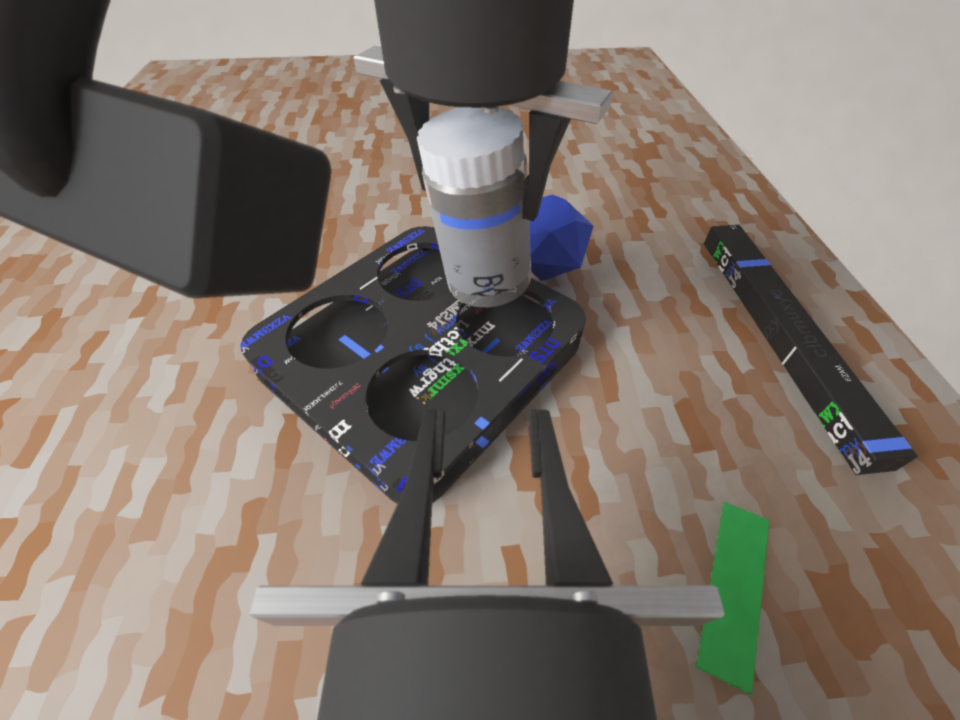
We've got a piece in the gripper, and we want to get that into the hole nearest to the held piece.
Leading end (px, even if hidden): (489, 279)
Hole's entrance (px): (505, 318)
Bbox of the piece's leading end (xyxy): [452, 254, 527, 307]
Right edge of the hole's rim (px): (554, 320)
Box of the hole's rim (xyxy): [456, 285, 554, 356]
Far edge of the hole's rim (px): (505, 285)
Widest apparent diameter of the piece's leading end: 75 px
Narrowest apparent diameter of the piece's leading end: 51 px
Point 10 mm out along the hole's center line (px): (505, 304)
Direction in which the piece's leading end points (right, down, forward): [0.10, 0.60, 0.80]
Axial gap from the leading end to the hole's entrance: 13.7 mm
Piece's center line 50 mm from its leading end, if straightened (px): (490, 191)
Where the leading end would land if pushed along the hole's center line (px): (489, 299)
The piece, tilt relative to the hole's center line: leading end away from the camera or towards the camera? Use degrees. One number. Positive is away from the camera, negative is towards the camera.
2
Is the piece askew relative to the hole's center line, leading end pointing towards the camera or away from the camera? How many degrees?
Away, 2°
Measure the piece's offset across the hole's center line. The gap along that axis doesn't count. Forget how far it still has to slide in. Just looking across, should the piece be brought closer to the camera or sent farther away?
closer
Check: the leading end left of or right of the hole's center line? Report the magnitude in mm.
Left, 8.8 mm
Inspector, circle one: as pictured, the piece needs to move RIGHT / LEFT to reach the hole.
Right
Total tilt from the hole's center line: 6°
